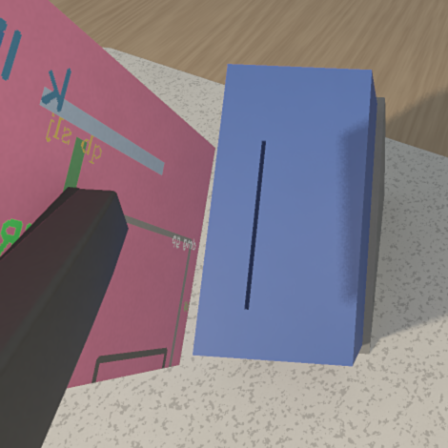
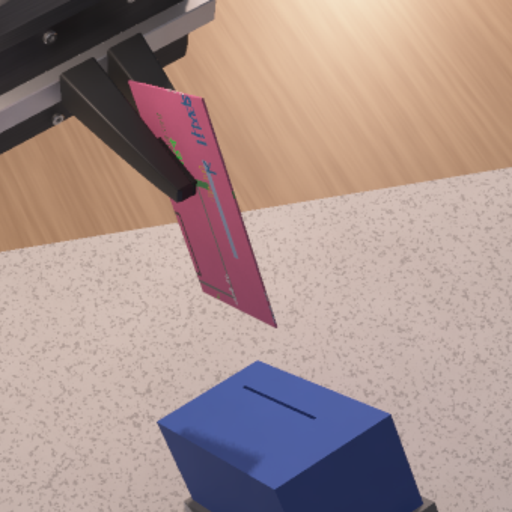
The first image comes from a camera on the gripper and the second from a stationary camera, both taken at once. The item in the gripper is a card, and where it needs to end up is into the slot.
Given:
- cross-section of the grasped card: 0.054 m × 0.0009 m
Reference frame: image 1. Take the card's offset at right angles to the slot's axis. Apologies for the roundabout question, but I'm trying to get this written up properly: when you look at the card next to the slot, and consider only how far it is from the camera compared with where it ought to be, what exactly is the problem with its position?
It's too far from the camera

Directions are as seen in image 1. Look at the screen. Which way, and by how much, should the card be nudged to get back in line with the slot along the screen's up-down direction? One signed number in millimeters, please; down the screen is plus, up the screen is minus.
-9.8 mm

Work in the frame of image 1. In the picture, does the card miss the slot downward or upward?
It misses downward in the picture.

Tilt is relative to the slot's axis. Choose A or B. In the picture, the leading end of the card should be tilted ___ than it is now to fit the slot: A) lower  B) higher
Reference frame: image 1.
B

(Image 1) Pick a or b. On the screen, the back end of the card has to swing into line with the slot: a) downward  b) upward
a
